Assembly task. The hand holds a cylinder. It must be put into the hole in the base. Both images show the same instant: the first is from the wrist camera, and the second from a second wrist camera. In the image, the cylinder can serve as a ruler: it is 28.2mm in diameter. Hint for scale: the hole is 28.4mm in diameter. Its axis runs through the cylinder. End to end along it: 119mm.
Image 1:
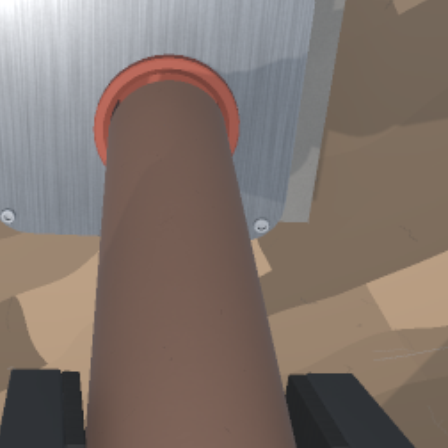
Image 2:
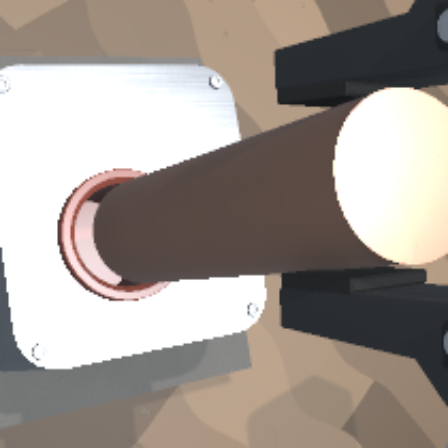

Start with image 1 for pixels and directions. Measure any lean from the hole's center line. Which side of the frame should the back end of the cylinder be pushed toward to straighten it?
Left
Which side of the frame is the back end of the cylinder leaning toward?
Right
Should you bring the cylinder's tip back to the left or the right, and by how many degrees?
The right, 3.3°
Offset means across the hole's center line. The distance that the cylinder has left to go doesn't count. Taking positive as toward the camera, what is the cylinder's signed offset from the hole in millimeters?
+1.6 mm
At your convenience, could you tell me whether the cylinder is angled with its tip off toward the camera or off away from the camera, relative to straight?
Toward
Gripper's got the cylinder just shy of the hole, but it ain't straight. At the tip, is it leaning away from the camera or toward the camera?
Toward
